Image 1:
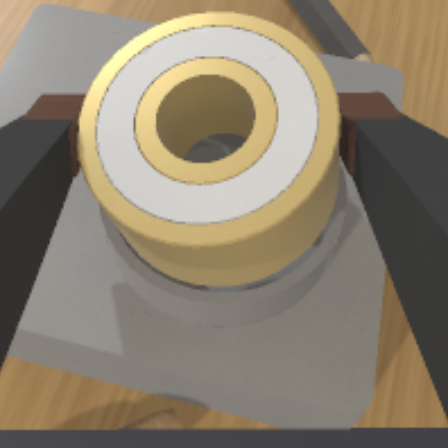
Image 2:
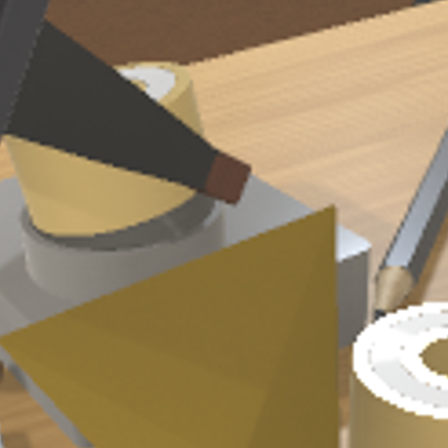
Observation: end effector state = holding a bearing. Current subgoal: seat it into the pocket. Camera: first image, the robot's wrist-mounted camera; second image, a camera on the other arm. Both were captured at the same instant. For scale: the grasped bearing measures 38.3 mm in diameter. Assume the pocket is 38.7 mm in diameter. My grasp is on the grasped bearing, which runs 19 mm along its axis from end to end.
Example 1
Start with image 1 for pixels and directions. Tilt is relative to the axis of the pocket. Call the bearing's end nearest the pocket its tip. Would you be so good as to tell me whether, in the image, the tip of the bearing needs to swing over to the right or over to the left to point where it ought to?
It needs to swing 8.2° over to the left.
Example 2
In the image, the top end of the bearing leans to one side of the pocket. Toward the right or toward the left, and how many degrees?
Toward the left, 8.2°
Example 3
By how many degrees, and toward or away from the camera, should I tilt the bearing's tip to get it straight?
5.9 degrees, toward the camera.
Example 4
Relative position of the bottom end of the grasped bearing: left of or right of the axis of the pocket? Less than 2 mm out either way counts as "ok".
ok
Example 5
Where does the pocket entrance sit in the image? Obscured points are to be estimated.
(222, 182)
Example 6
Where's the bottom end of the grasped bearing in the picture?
(222, 171)
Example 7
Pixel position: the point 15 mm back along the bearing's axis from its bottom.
(209, 129)
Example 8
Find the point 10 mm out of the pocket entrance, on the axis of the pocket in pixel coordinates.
(223, 151)
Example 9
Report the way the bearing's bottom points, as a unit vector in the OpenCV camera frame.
[0.15, 0.51, 0.85]
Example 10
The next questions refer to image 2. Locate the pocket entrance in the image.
(121, 205)
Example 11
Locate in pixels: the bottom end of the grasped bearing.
(120, 190)
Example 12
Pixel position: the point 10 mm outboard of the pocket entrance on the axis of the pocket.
(117, 159)
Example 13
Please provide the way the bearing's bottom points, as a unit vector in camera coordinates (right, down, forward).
[0.28, 0.78, 0.56]
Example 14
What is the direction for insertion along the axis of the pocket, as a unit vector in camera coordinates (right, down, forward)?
[0.11, 0.78, 0.62]
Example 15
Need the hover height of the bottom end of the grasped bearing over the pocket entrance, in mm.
3.4 mm
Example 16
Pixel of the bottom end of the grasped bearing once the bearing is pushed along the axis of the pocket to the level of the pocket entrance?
(121, 205)
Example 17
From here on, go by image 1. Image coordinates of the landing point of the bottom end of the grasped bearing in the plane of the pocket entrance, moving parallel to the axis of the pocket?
(222, 182)
